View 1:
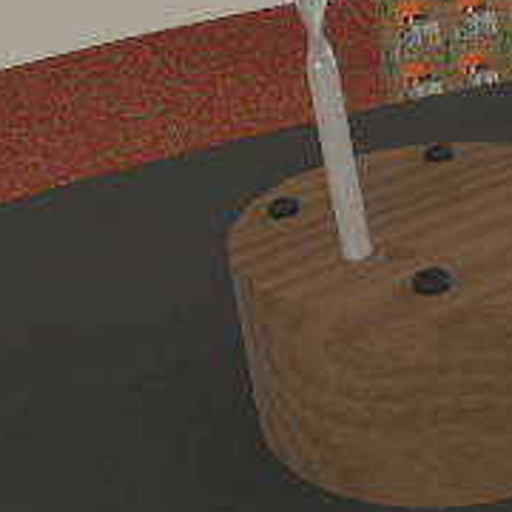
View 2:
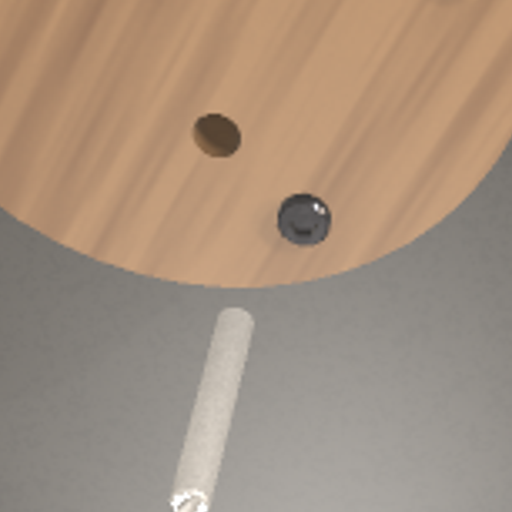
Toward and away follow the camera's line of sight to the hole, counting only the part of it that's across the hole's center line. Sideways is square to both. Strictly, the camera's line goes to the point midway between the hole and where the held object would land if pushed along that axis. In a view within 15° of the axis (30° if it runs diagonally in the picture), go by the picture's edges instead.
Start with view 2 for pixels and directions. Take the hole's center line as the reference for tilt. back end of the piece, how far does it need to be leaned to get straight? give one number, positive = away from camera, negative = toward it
-5°

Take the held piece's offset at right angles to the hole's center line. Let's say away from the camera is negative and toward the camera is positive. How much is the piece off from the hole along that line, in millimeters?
-15.9 mm

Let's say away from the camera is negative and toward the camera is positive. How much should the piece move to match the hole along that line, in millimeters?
+15.9 mm

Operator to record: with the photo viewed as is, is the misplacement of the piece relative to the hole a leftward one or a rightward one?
Rightward
